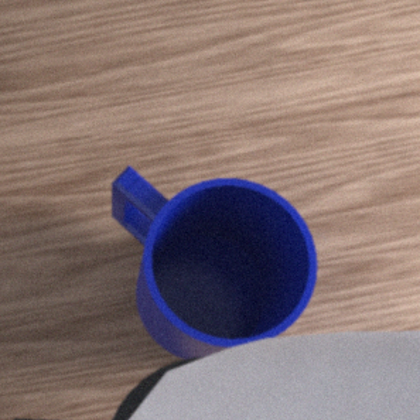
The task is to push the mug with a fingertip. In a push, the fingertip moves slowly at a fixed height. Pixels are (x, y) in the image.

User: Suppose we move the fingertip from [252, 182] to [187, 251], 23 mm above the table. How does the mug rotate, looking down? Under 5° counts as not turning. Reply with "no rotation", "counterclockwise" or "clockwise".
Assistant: counterclockwise
